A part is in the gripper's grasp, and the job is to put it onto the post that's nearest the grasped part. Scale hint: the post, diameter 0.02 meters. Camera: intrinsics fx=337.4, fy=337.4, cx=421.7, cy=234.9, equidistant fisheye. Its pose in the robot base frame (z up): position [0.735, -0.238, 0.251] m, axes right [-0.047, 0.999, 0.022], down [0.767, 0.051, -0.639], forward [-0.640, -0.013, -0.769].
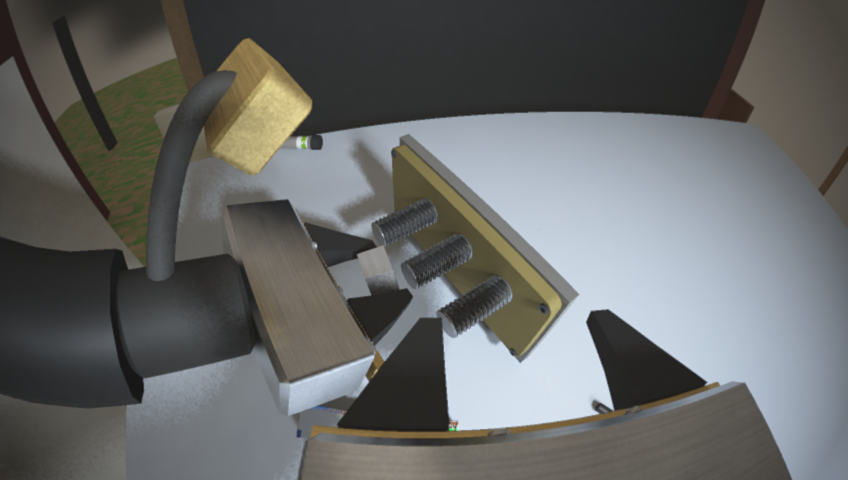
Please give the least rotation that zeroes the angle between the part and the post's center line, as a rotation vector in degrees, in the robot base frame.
[-4, -3, 12]
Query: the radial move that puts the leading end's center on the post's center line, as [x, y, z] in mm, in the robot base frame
[6.5, 4.8, -1.4]
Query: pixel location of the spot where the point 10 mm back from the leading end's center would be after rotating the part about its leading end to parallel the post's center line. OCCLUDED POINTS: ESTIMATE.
x=377, y=278
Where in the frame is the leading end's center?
x=391, y=271
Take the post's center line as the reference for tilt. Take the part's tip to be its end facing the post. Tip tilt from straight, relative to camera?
10° toward the camera.
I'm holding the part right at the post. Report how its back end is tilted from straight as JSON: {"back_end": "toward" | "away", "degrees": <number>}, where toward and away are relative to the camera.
{"back_end": "away", "degrees": 10}
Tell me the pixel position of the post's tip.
x=408, y=276
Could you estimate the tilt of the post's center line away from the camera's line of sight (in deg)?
74 degrees
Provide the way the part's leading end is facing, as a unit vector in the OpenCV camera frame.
[0.93, -0.32, 0.18]
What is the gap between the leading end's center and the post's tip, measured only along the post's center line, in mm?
7.1 mm
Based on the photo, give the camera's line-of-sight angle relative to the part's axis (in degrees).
86 degrees
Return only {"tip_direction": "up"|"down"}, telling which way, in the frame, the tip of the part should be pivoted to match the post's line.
{"tip_direction": "up"}
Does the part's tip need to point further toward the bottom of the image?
No
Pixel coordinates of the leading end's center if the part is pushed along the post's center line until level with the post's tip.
x=401, y=266
